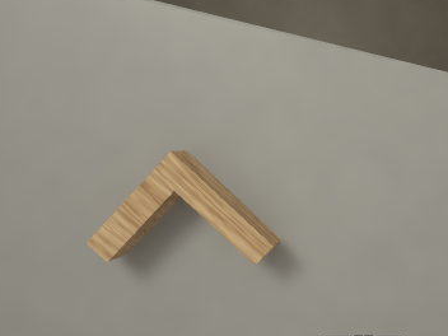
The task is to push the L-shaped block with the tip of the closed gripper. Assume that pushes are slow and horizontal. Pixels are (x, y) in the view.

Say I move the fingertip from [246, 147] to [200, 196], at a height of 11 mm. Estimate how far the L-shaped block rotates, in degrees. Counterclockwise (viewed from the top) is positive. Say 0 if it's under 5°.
0
